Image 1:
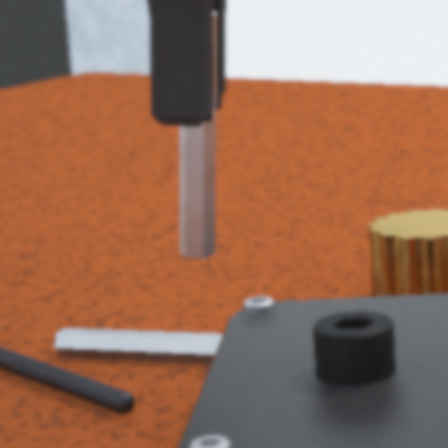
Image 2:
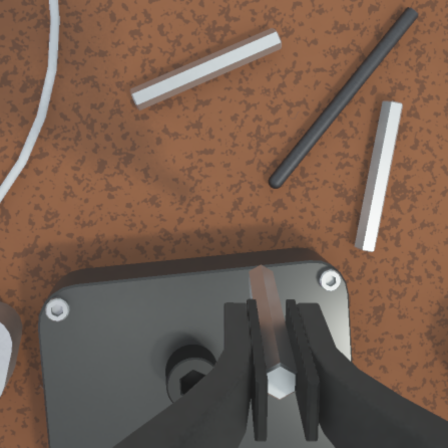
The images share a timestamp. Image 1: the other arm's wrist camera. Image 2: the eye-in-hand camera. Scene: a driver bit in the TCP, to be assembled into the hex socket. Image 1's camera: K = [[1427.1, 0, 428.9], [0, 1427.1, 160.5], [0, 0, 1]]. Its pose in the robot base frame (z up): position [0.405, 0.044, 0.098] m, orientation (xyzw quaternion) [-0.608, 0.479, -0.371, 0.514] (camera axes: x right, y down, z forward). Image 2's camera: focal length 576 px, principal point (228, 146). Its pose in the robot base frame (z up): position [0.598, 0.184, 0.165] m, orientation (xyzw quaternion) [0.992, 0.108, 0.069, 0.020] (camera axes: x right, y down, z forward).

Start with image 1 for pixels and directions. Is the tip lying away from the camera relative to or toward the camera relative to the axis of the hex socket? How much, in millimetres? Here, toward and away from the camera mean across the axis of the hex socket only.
Away, 19.9 mm
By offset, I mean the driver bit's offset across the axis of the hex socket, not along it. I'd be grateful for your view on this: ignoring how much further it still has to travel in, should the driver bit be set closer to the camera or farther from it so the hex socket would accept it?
closer
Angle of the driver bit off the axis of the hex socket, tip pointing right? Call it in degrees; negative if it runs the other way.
-4
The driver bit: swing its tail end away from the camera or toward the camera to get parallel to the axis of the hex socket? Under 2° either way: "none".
Away
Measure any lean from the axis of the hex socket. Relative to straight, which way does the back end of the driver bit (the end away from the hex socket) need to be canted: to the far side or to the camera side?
Far side
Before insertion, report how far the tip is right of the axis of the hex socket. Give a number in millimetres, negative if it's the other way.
-26.0
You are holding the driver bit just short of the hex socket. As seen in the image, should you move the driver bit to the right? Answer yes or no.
Yes
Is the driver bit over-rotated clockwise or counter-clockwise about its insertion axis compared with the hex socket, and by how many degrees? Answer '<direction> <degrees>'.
clockwise 4
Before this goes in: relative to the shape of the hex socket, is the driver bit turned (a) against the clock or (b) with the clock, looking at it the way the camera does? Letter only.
b
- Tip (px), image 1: (197, 254)
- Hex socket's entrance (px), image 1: (353, 322)
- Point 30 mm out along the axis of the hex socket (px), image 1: (343, 147)
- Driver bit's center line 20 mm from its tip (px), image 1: (197, 147)
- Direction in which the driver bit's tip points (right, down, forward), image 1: [-0.05, 0.95, 0.32]
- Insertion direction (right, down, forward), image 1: [0.04, 0.98, 0.20]
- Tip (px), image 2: (260, 277)
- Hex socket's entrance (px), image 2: (194, 385)
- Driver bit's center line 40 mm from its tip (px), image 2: (277, 368)
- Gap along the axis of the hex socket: 8.6 mm
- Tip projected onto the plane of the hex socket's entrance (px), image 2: (254, 267)
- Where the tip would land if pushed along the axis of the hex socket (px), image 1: (200, 300)
